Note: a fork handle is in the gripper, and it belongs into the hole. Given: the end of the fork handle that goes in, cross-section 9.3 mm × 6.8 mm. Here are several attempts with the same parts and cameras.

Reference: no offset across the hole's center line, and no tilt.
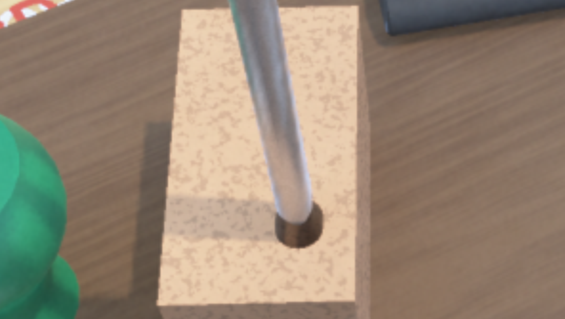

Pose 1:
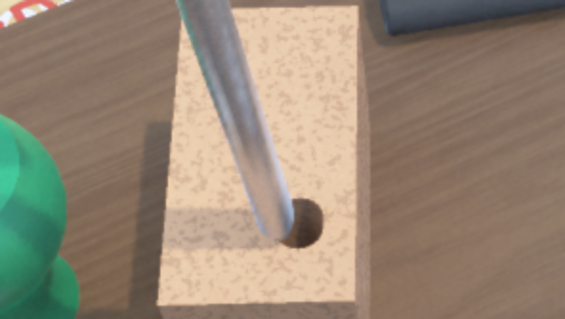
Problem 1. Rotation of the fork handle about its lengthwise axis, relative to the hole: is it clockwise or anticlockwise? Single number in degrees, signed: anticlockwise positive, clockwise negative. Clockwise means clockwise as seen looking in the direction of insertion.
0
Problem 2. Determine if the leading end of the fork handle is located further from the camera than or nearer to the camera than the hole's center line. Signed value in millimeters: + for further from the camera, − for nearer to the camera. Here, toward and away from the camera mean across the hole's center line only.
-1
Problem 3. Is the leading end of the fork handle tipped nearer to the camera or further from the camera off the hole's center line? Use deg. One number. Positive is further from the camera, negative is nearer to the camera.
+1
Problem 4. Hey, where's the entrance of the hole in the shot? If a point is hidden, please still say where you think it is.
(299, 223)
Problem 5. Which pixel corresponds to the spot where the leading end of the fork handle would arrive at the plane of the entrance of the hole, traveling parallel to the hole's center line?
(280, 229)

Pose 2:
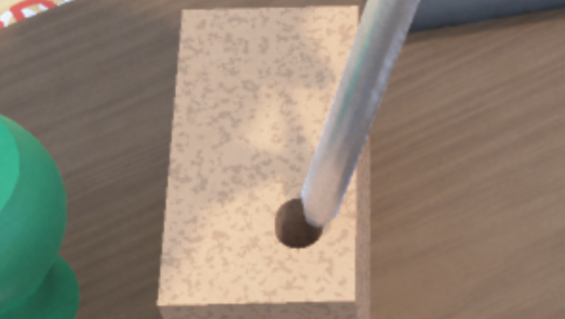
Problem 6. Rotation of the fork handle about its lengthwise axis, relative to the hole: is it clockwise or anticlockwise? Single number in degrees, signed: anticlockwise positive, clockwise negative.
+10
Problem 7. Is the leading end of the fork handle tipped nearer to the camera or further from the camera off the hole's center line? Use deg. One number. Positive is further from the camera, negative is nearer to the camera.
-4
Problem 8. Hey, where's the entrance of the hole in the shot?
(299, 223)
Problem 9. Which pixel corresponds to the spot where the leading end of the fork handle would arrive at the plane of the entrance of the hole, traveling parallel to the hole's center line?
(316, 222)

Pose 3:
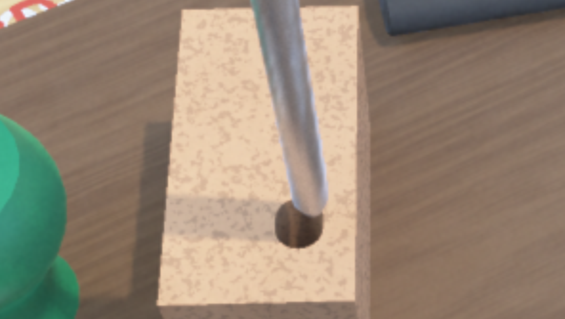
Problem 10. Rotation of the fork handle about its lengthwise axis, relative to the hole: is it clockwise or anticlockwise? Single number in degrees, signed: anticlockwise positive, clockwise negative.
0
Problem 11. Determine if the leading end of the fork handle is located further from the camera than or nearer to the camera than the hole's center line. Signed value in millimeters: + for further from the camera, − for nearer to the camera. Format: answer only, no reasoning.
-1
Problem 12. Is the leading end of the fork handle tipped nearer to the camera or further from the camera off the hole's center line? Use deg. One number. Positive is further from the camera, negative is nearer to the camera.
0
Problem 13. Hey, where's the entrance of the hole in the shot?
(299, 223)
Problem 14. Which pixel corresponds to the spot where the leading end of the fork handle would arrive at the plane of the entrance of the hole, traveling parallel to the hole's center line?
(316, 223)

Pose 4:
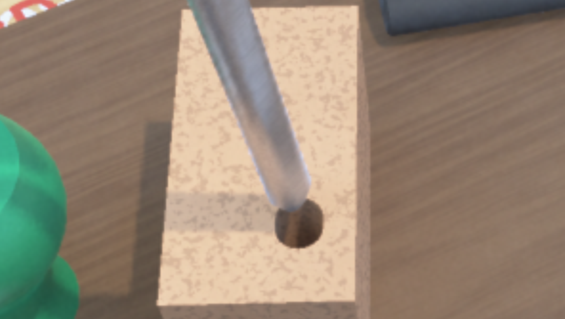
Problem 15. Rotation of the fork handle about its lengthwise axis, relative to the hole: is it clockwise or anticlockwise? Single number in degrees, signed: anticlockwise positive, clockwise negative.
-39
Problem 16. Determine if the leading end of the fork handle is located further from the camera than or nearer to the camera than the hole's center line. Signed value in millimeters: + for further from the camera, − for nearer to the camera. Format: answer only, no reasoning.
+2
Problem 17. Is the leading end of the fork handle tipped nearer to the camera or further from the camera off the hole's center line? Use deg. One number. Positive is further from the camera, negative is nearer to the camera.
0
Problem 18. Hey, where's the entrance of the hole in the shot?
(299, 223)
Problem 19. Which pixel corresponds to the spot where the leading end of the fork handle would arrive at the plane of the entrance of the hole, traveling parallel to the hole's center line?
(296, 213)

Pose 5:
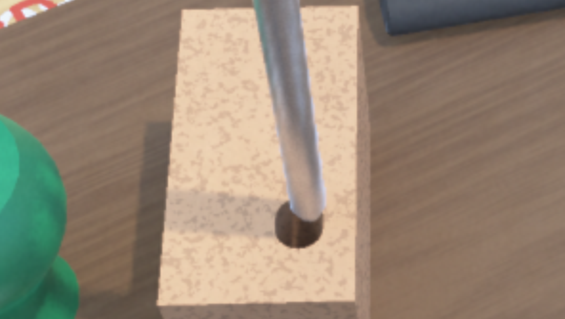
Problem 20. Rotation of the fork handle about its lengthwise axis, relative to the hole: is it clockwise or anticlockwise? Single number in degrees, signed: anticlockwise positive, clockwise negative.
+2
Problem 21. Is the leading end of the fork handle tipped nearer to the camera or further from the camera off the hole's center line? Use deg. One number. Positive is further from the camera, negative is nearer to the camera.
0
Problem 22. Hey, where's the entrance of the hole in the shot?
(299, 223)
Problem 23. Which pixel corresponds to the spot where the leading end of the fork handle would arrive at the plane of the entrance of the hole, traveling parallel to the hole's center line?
(311, 222)
